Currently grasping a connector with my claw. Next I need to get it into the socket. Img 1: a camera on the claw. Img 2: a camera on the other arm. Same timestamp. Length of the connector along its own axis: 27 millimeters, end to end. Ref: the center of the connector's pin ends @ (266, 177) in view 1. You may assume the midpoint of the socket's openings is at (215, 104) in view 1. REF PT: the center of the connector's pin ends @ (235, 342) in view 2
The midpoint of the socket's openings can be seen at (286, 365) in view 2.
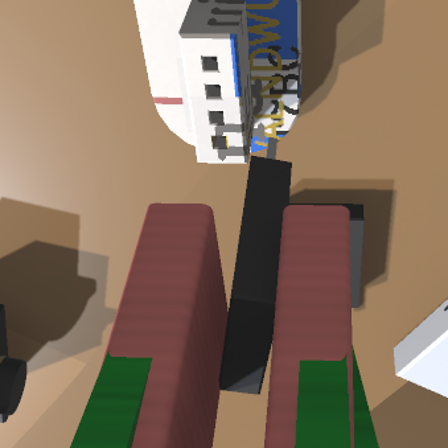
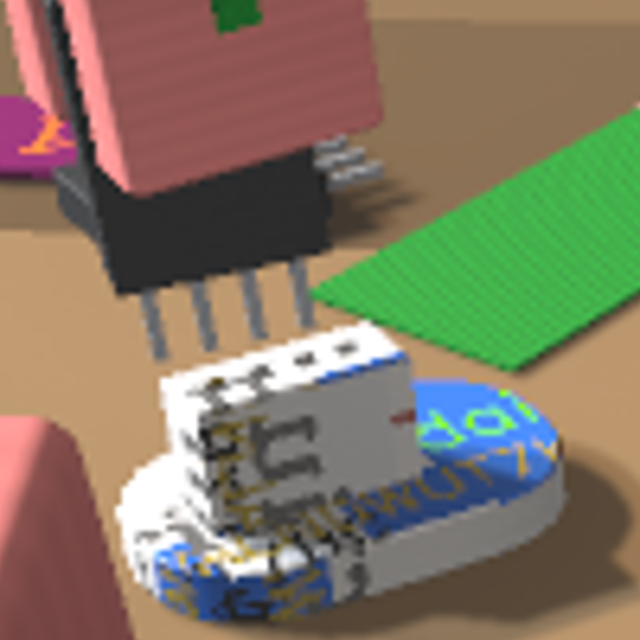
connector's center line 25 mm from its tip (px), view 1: (248, 333)
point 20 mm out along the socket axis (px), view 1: (190, 201)
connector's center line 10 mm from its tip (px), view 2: (208, 213)
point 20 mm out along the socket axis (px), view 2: (251, 112)
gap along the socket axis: 6.7 mm
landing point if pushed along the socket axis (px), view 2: (247, 424)
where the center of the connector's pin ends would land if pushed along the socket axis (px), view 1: (270, 147)
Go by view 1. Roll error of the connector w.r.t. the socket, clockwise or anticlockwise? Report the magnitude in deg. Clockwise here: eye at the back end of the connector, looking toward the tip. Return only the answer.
clockwise, 11°
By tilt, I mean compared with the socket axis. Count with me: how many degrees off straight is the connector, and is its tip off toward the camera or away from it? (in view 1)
3 degrees, toward the camera.
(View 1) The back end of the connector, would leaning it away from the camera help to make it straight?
No
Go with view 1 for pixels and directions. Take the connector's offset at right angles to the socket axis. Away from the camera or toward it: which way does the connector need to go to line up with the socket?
toward
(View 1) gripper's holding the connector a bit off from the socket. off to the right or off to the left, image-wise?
to the right
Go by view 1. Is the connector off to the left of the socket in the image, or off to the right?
It's off to the right.
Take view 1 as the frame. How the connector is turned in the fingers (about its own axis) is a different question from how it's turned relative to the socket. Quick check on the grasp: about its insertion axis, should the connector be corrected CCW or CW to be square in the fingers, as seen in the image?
CCW
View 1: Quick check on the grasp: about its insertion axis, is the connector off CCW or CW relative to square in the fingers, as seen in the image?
CW
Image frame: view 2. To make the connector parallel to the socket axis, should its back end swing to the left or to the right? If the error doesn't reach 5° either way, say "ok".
ok
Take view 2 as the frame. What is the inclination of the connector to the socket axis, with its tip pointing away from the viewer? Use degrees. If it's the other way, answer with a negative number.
+1
